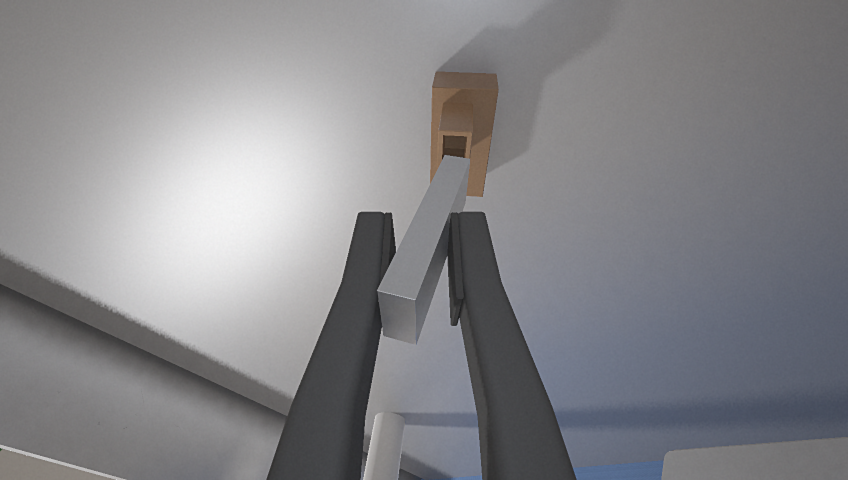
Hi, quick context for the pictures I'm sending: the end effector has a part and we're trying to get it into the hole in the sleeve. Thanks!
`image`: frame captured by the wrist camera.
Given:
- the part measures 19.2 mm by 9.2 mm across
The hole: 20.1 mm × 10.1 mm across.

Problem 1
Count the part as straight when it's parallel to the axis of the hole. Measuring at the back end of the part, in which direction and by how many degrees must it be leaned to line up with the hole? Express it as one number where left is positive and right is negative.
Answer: -11°
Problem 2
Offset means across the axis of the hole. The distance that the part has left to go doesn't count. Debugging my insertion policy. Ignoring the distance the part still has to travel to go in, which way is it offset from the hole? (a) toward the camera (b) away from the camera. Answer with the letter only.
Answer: a
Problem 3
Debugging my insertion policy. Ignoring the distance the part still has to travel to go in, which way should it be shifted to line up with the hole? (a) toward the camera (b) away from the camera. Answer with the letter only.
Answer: b
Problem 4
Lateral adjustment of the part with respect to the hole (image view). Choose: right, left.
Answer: Left
